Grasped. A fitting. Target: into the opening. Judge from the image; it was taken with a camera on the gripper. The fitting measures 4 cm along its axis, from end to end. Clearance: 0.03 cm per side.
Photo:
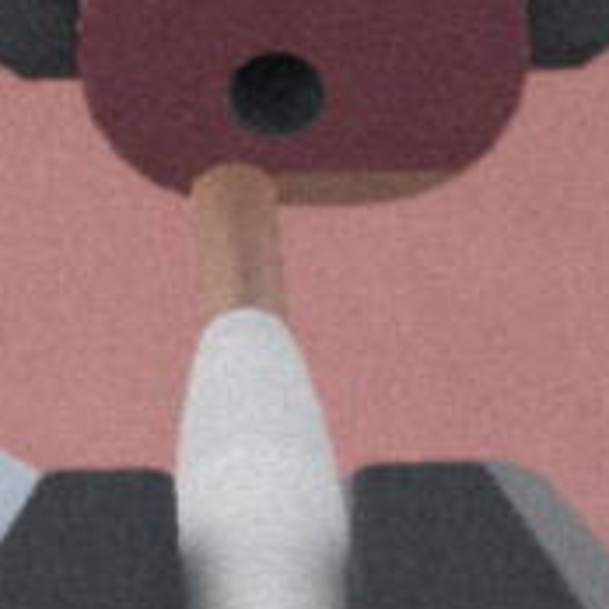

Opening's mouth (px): (277, 95)
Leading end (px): (233, 197)
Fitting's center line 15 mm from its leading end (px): (250, 407)
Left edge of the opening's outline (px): (230, 96)
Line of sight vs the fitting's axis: 35°
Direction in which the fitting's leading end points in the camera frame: [-0.07, -0.75, 0.66]
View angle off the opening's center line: 33°
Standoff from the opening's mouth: 8.3 mm
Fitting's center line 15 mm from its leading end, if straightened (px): (236, 407)
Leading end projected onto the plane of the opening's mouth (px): (232, 97)

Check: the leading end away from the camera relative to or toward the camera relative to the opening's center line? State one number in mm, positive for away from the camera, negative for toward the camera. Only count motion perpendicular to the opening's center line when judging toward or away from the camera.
0.0

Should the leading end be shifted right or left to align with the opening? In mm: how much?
Right, 2.2 mm

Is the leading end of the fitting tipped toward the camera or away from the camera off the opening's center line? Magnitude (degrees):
0°

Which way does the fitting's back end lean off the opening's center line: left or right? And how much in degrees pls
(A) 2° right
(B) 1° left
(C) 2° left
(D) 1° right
A

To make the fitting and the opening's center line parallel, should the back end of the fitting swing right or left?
Left
